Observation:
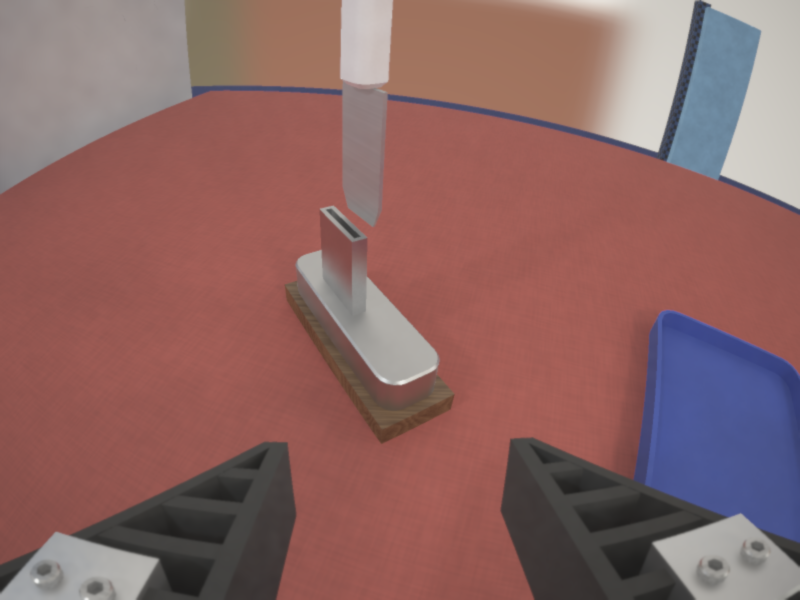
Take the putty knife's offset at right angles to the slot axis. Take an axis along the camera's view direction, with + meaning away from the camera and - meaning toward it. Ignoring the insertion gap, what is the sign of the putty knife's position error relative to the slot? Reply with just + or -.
+
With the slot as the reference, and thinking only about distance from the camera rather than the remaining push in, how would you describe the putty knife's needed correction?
Closer to the camera
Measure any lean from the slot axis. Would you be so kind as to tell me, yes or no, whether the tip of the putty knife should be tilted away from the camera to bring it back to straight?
No
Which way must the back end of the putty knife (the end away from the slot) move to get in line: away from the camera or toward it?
Away from the camera
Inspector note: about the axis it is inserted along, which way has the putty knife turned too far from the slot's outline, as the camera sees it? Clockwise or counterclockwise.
counterclockwise
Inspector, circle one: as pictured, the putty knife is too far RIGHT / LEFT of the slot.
Right
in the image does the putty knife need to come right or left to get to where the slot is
left
